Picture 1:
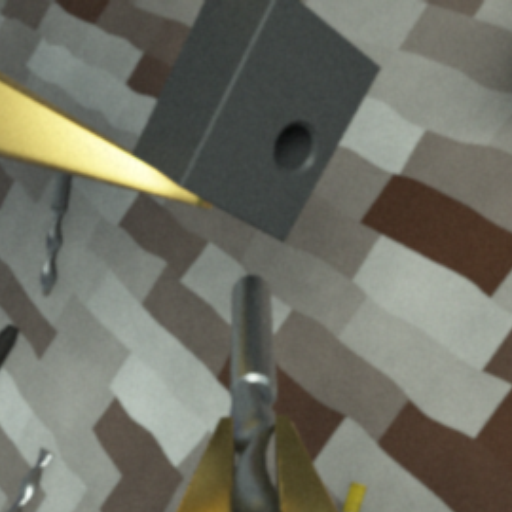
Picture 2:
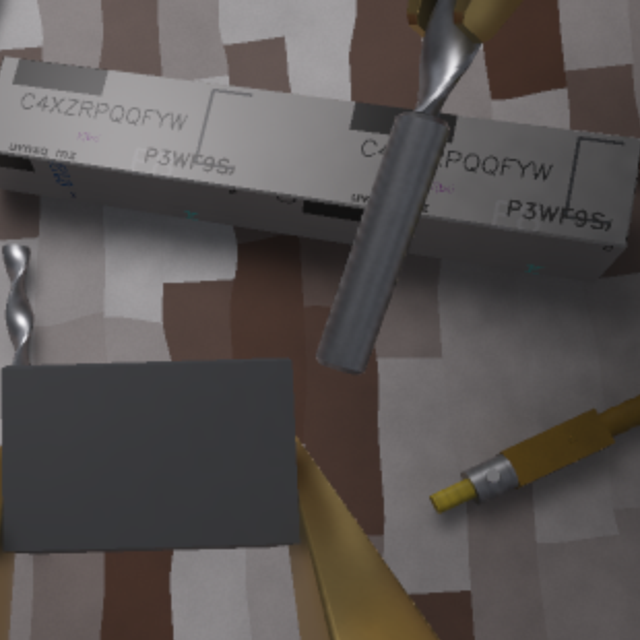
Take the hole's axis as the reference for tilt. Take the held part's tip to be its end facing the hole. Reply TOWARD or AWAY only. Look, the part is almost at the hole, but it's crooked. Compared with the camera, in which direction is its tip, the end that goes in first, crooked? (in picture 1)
AWAY
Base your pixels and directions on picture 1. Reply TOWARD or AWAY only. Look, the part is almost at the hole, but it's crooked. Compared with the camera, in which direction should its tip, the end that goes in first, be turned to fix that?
TOWARD
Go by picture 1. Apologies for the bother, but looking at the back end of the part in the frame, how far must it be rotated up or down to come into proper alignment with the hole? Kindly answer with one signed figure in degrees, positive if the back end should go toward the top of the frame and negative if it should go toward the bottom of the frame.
+18°
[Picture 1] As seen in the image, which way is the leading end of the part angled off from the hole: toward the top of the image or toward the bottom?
top
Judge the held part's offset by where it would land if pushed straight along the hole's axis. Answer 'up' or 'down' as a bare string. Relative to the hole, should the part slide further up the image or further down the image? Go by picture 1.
up
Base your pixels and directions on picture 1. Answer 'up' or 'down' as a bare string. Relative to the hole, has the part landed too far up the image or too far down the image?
down
